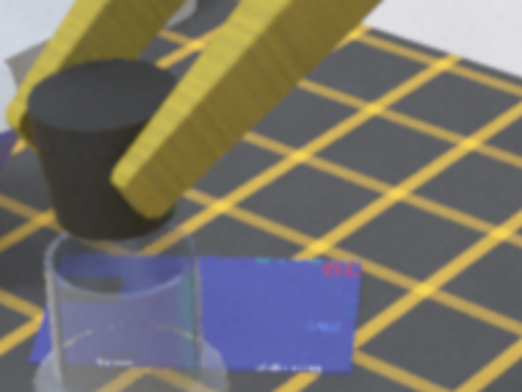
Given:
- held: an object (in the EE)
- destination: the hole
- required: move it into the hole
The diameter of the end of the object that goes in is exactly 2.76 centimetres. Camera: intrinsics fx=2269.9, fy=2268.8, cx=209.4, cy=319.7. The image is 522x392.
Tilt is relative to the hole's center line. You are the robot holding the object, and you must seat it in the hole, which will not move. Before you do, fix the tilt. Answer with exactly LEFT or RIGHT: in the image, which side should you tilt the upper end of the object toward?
RIGHT

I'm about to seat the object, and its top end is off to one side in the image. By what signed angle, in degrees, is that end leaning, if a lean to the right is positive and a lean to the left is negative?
-2°

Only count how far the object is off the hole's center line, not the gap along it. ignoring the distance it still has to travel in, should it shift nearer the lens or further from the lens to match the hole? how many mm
further from the lens, 2.2 mm

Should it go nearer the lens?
No

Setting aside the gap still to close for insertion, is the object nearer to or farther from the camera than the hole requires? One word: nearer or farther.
nearer
